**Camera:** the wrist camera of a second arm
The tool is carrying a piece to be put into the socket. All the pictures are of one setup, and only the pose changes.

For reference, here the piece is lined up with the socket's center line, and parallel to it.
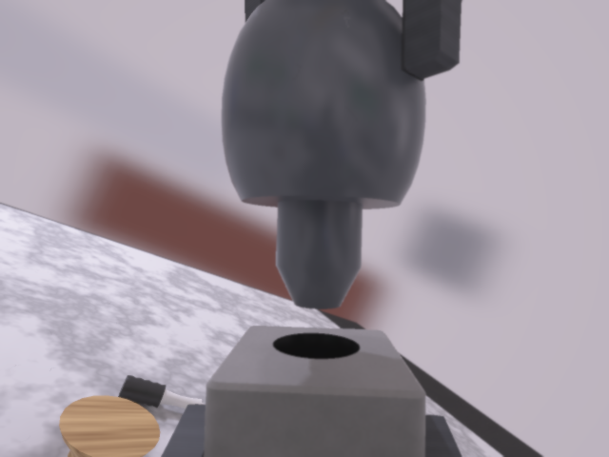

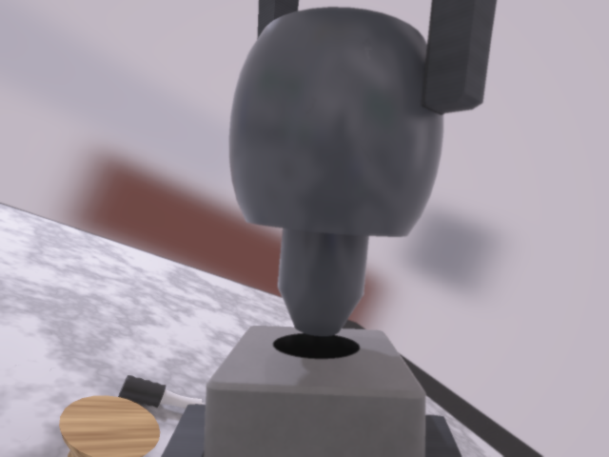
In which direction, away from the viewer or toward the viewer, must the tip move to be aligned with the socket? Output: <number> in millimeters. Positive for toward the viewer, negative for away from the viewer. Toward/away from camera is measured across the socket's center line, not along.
0.1
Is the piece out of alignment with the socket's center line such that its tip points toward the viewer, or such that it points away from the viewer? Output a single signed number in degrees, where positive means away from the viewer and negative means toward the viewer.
4

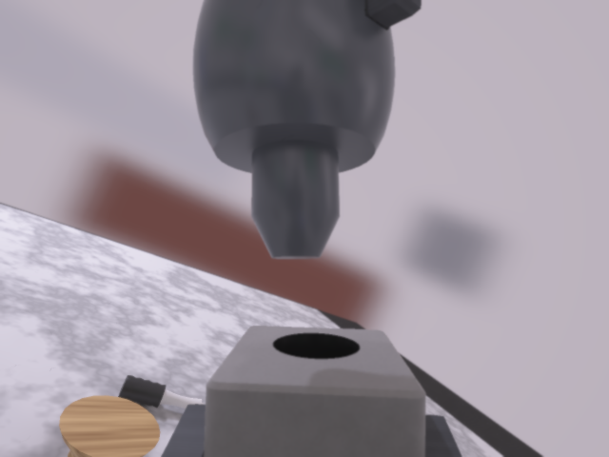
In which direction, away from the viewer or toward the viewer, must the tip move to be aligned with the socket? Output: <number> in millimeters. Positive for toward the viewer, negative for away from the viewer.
-4.2
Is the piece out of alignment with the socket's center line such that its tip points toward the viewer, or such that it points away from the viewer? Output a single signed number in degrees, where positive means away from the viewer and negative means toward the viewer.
-7

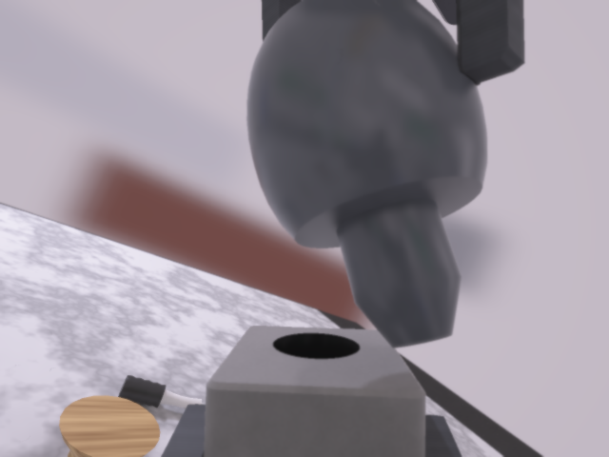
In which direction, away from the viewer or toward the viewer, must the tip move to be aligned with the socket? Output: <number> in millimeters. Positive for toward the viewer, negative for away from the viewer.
-16.2
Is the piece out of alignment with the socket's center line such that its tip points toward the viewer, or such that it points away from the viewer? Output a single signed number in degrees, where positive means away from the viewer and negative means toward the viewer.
-13

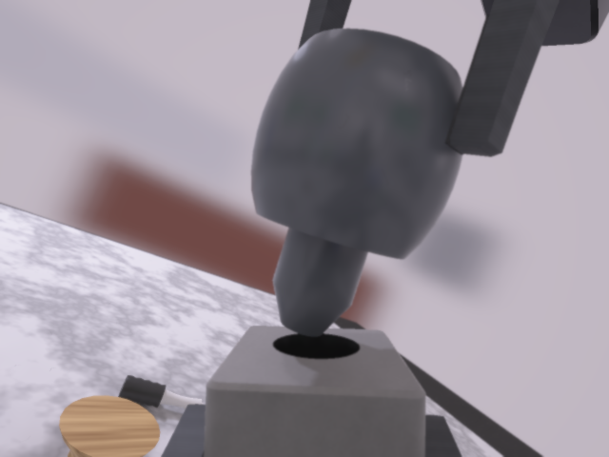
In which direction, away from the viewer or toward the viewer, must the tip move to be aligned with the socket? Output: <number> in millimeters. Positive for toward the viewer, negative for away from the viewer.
3.8
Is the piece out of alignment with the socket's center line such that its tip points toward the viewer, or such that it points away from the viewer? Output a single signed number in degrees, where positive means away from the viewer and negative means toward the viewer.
5

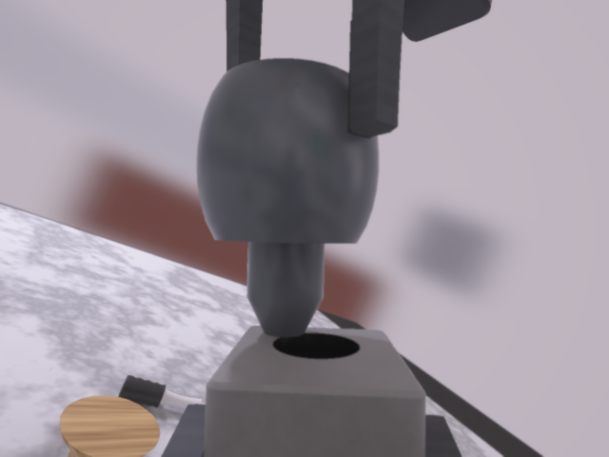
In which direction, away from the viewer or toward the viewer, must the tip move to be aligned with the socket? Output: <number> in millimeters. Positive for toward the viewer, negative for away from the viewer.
9.8
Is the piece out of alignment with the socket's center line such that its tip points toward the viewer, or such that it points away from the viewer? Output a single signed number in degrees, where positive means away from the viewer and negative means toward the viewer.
0
